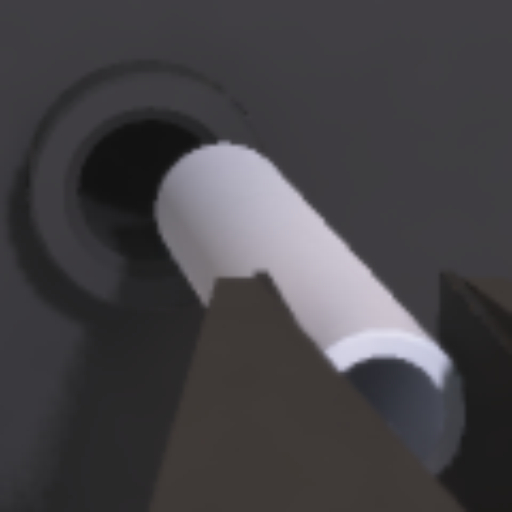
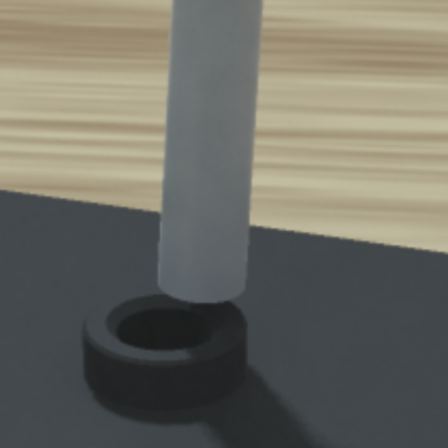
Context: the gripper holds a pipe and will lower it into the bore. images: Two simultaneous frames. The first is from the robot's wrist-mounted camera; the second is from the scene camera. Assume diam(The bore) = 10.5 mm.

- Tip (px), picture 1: (222, 209)
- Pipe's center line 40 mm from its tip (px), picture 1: (342, 366)
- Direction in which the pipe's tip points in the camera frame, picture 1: [-0.04, -0.15, 0.99]
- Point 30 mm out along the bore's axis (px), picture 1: (190, 293)
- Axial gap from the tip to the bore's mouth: 3.2 mm
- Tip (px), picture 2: (201, 283)
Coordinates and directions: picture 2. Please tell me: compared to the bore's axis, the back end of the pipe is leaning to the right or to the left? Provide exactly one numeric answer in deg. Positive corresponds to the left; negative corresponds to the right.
-3
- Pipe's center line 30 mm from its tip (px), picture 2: (216, 23)
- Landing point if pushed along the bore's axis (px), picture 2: (201, 309)
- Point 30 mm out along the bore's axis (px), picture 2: (161, 66)
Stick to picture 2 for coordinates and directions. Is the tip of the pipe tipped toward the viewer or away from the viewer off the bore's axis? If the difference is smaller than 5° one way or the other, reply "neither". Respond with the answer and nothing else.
neither
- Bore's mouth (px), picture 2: (164, 322)
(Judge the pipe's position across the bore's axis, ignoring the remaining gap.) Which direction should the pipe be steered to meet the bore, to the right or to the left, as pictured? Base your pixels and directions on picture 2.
It should be steered to the left.
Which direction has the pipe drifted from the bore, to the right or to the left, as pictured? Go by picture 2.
It has drifted to the right.
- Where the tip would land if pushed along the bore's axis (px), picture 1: (217, 199)
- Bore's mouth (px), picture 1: (151, 193)
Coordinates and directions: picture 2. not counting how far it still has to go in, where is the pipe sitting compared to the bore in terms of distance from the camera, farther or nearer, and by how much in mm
farther, 2.7 mm
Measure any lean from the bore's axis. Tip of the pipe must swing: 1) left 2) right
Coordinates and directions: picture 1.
2
